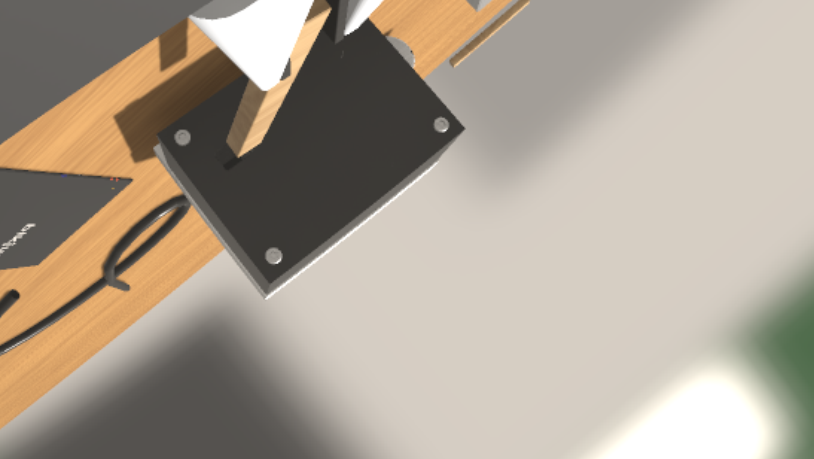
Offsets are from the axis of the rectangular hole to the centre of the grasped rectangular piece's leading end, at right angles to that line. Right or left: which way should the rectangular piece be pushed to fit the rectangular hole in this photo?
It should be pushed to the left.

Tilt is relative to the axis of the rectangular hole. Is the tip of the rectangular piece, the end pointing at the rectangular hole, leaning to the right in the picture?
No

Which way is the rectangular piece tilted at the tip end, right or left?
Left
